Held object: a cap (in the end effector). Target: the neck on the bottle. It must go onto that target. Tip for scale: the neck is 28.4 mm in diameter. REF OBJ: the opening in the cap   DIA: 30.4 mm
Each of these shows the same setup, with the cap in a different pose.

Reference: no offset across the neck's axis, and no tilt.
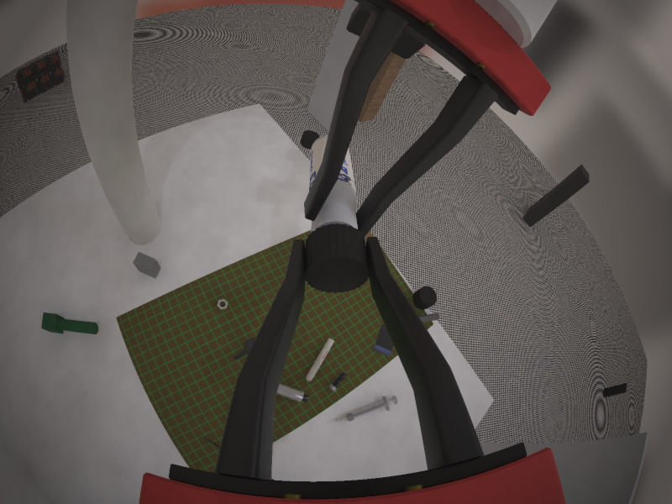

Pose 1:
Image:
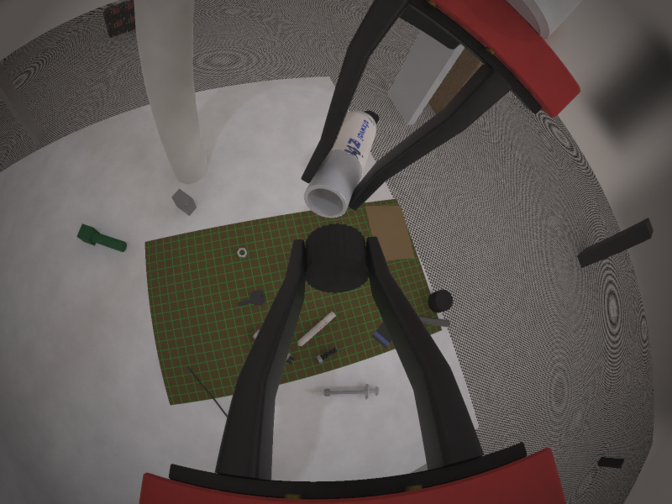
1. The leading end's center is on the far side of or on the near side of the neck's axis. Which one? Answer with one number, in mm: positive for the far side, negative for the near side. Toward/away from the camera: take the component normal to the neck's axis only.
+5
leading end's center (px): x=335, y=244
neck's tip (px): x=325, y=202
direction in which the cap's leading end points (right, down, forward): [-0.05, -0.78, 0.62]

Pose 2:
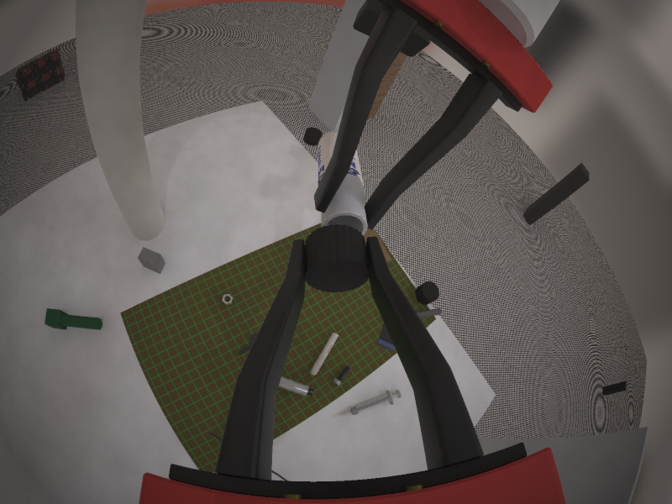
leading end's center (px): x=335, y=244
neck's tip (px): x=344, y=228
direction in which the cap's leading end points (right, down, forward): [-0.05, -0.81, 0.59]

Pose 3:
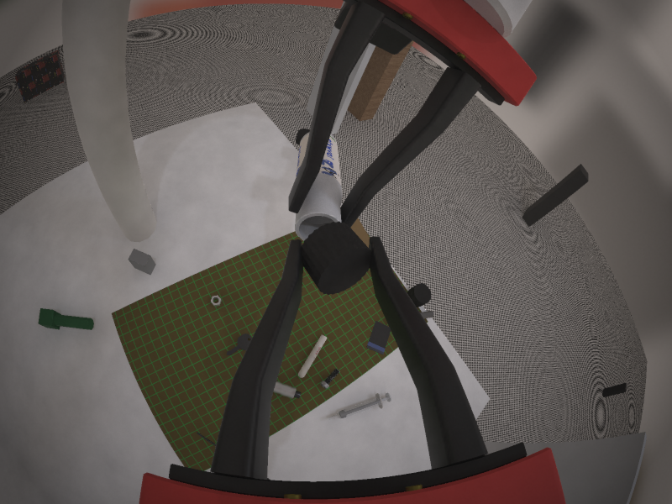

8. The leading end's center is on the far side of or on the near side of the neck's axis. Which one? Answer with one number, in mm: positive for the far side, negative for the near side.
+3
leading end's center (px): x=326, y=245
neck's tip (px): x=318, y=229
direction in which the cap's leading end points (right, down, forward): [-0.51, -0.65, 0.56]

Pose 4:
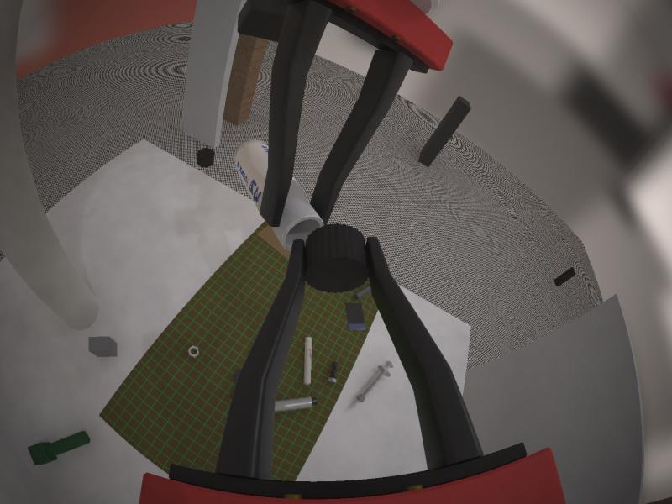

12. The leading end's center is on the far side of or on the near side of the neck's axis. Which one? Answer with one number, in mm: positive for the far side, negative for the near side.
+6
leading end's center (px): x=335, y=244
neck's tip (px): x=303, y=234
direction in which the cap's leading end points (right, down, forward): [-0.05, -0.78, 0.62]

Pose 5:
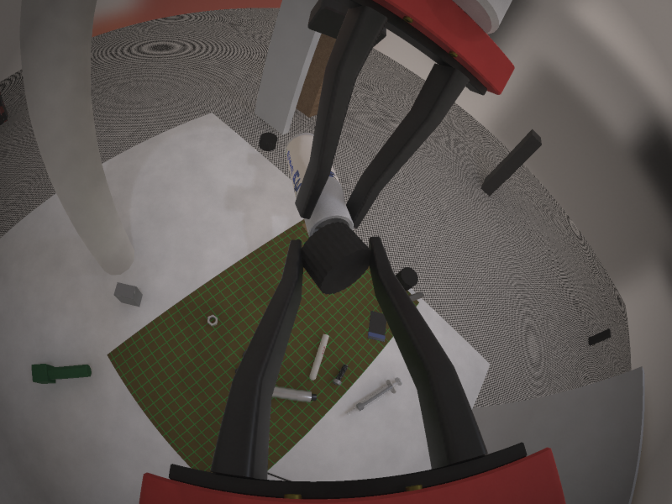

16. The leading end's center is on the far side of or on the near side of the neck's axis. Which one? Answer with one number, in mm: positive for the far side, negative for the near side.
-2
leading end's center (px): x=325, y=245
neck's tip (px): x=331, y=231
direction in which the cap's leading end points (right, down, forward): [-0.57, -0.67, 0.48]

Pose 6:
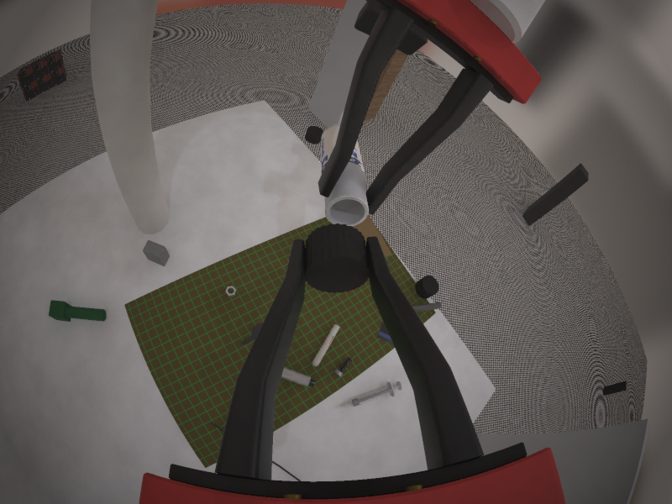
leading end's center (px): x=335, y=244
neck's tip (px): x=347, y=212
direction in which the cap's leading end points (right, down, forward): [-0.05, -0.78, 0.62]
